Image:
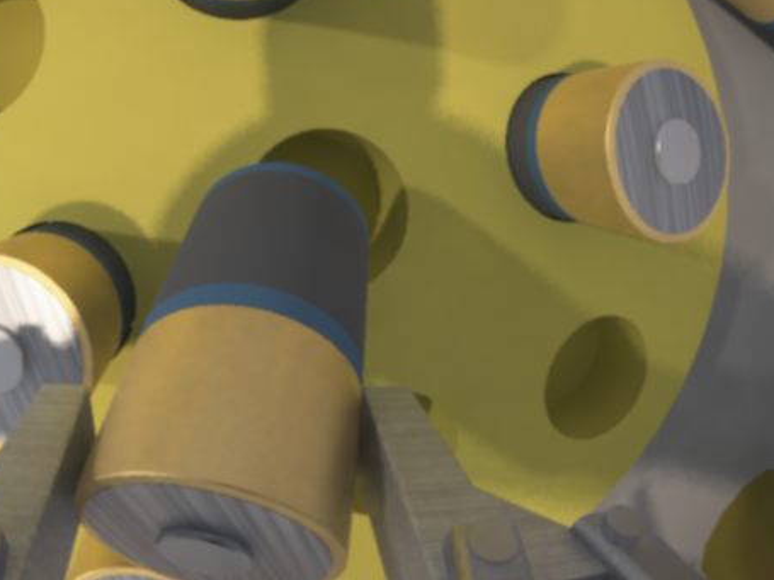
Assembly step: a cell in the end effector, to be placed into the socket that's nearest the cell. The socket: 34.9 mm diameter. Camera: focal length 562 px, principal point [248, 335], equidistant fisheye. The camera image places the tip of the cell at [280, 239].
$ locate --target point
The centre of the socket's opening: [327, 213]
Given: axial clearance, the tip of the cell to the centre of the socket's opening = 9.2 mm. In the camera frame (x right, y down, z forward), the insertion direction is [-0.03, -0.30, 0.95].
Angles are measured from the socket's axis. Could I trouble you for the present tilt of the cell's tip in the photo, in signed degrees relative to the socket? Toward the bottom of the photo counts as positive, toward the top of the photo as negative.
-28°
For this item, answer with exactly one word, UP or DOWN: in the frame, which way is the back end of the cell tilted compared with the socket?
DOWN
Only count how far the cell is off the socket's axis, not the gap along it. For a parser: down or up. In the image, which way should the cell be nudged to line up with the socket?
up
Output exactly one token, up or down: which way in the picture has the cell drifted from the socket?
down
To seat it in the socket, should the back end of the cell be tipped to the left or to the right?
right
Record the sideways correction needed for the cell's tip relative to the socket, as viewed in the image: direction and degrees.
Left, 12°
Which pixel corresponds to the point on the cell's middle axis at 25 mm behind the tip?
[258, 332]
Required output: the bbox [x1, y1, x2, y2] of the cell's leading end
[195, 161, 368, 304]
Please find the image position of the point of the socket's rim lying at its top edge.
[328, 128]
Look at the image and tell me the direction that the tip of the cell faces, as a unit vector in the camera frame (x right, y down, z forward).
[0.18, -0.70, 0.69]
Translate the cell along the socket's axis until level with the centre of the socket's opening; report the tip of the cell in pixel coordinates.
[276, 233]
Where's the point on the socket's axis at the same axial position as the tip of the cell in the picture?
[335, 217]
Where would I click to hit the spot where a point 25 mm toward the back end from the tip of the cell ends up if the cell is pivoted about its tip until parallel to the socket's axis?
[296, 262]
